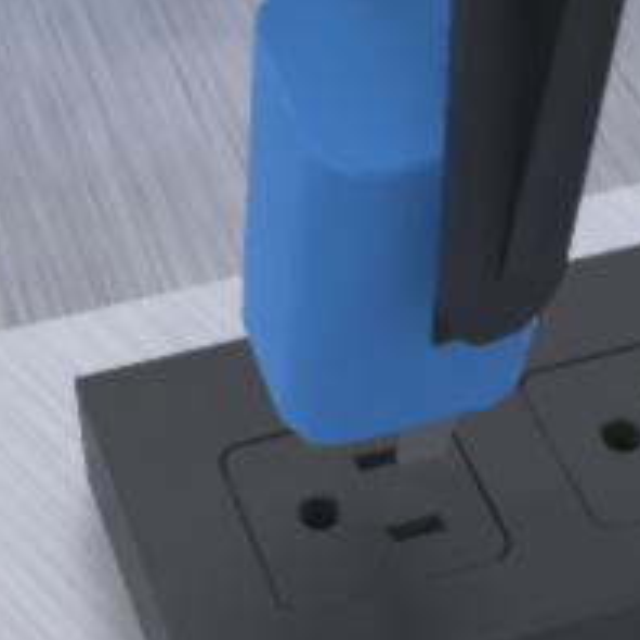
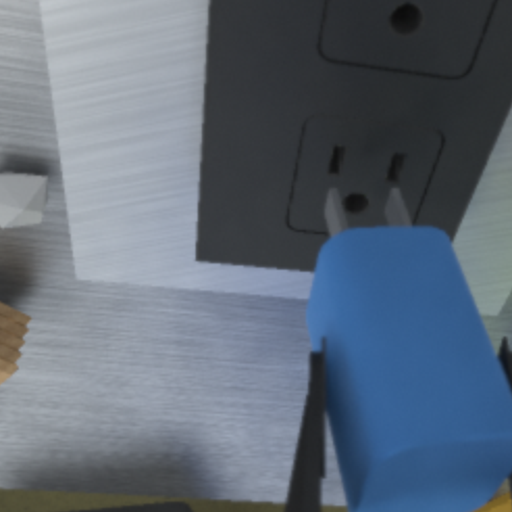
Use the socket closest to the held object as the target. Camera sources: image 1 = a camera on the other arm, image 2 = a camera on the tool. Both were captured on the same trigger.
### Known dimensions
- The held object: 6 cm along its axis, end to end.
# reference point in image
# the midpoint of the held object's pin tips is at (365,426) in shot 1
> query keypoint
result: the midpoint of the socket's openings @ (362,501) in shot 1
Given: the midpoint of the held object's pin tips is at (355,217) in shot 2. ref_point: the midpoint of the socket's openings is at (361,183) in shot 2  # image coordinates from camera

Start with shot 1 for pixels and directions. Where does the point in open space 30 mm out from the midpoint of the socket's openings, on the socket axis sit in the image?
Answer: (375,330)
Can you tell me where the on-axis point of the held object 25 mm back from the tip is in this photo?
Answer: (386,296)
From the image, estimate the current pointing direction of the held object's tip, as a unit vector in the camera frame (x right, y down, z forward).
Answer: [-0.04, 0.39, 0.92]
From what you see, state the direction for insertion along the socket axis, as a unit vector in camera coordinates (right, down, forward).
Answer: [0.00, 0.53, 0.85]
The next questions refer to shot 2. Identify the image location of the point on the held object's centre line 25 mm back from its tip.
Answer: (384,312)
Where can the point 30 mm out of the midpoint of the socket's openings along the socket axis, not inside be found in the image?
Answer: (372,287)
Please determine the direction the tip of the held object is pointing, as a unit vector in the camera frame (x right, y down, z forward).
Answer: [-0.19, -0.79, 0.58]
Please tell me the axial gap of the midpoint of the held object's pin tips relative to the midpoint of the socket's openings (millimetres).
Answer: 11.6 mm
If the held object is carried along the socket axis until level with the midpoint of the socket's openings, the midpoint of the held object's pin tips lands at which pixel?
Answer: (352,180)
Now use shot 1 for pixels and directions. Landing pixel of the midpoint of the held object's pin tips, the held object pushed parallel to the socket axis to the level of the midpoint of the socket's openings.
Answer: (361,488)
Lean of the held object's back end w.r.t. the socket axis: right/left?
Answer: Right
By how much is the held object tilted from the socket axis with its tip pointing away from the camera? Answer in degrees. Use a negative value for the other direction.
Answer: 8
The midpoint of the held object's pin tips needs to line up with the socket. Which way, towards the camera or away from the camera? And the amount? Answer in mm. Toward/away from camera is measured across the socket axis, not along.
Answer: Towards, 2.2 mm
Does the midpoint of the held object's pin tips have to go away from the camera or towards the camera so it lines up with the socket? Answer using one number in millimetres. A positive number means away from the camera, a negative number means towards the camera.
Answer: -2.2
